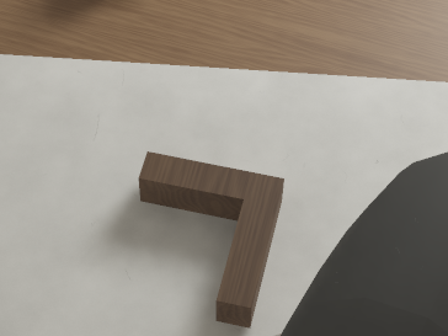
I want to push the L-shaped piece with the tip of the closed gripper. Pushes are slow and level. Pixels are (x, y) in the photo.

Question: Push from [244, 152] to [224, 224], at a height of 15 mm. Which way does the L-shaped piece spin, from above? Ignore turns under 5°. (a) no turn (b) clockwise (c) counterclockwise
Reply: a
